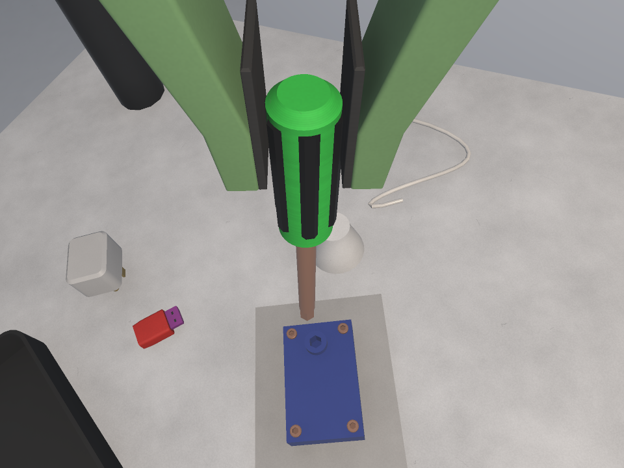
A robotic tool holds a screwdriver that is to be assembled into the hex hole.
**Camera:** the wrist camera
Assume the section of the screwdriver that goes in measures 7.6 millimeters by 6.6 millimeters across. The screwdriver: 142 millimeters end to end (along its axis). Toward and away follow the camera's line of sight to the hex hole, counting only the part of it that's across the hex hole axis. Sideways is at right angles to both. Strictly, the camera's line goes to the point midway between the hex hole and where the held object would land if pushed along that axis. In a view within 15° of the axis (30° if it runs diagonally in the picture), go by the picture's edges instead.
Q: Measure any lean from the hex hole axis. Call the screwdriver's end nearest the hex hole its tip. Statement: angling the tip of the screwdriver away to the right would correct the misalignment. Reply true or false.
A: true
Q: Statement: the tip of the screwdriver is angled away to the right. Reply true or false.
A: false
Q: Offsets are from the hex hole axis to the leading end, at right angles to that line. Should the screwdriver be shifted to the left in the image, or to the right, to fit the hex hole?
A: It should be shifted to the left.
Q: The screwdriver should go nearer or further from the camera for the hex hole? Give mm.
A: Further, 2.7 mm.
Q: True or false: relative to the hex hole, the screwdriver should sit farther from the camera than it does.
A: True
